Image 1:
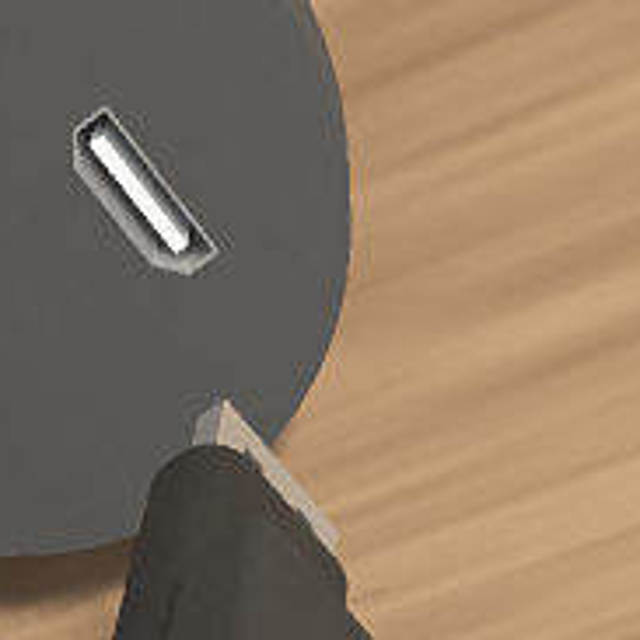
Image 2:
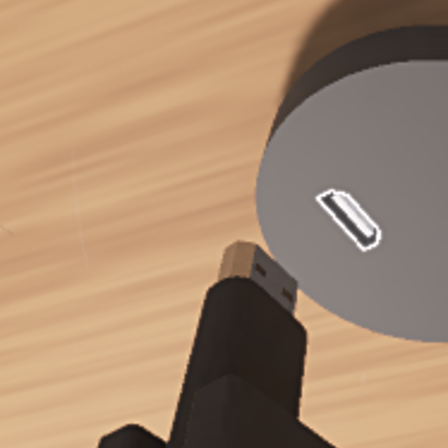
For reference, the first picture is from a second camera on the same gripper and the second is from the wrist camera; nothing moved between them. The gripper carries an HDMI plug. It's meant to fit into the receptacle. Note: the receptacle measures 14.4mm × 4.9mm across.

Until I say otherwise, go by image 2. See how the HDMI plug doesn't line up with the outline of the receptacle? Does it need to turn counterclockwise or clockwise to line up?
clockwise
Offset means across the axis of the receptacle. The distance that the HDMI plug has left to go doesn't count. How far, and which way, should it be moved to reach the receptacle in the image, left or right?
12.5 mm right
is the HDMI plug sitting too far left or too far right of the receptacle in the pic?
too far left
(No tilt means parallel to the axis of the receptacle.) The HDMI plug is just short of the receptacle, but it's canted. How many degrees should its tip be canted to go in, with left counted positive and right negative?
-3°
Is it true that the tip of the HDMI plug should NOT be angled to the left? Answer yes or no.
yes
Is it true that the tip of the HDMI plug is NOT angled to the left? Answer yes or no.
no
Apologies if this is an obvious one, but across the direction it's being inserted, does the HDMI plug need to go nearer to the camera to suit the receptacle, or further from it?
further
